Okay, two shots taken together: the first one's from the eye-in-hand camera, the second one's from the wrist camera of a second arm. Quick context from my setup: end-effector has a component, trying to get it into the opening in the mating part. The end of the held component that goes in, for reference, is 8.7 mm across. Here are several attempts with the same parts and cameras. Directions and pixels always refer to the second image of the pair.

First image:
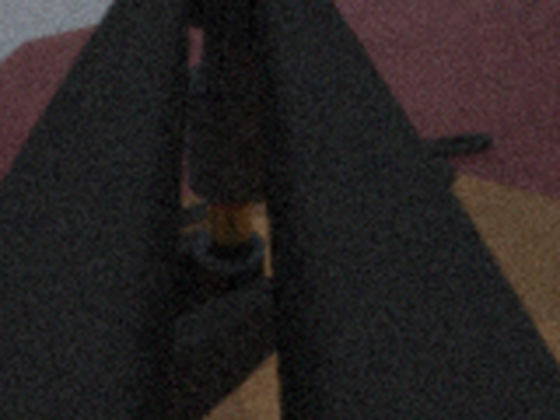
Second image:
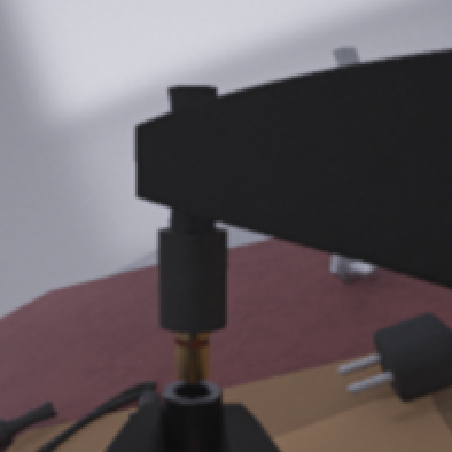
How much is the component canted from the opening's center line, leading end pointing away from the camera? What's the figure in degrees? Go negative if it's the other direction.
0
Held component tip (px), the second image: (192, 376)
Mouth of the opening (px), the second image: (192, 390)
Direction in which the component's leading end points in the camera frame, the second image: [0.00, 0.95, 0.31]

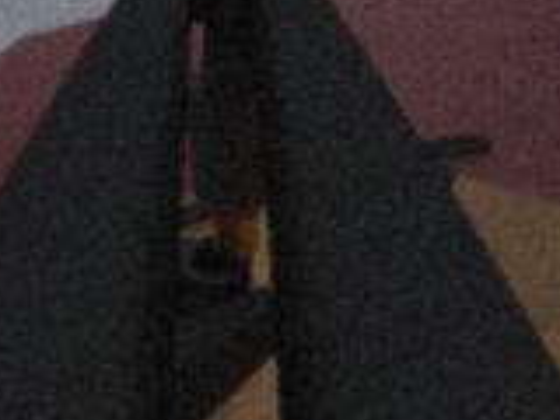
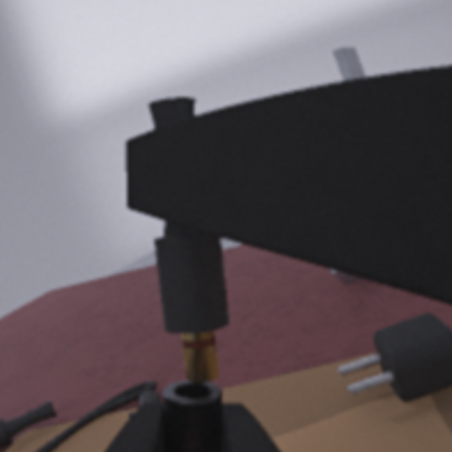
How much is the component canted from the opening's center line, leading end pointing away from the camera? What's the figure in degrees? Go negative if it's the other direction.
-4
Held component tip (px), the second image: (202, 377)
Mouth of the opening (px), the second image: (192, 390)
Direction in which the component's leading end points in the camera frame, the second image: [0.11, 0.96, 0.25]

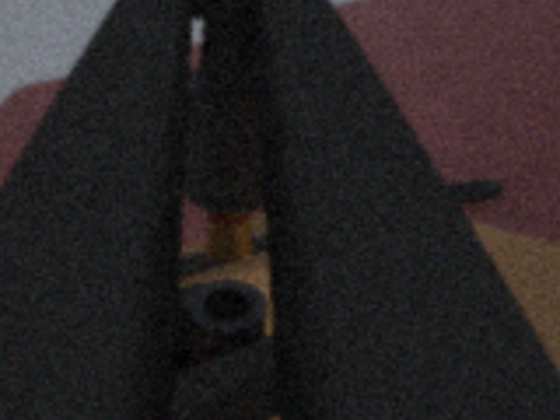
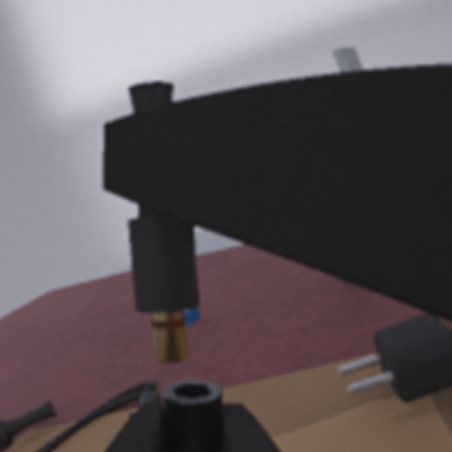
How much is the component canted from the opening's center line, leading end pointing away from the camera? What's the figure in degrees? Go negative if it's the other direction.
-4
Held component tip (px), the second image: (171, 359)
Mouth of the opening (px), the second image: (192, 390)
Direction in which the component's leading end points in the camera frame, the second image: [0.07, 0.97, 0.24]

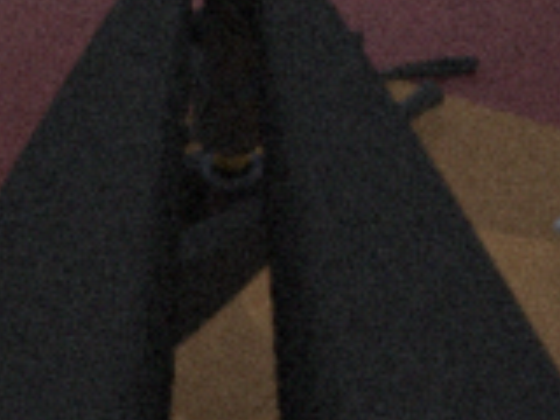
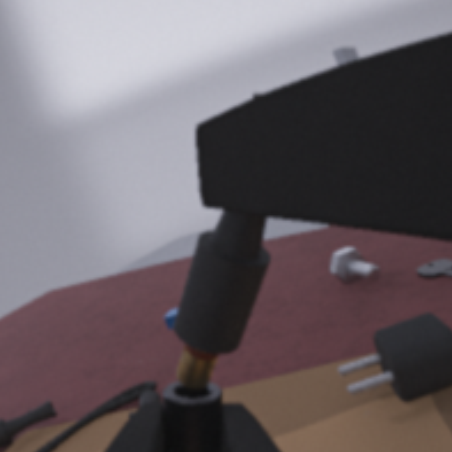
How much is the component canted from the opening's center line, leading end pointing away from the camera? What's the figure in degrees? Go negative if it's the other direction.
15
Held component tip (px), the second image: (192, 378)
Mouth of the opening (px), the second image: (192, 390)
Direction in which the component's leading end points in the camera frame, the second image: [-0.25, 0.81, 0.53]

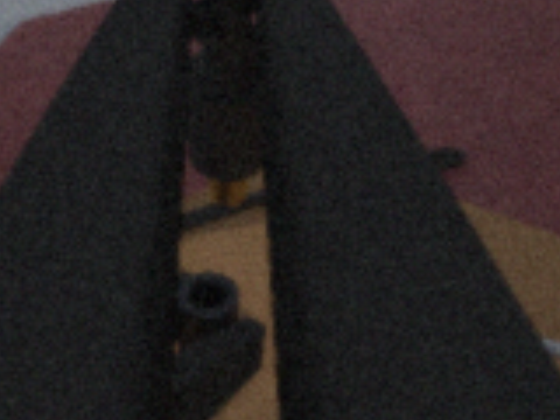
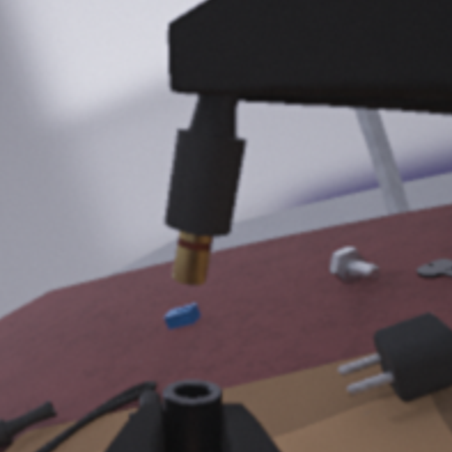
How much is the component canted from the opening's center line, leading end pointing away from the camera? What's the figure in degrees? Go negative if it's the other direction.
8
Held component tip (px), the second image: (189, 279)
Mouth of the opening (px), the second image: (192, 390)
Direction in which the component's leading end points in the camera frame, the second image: [-0.15, 0.89, 0.44]
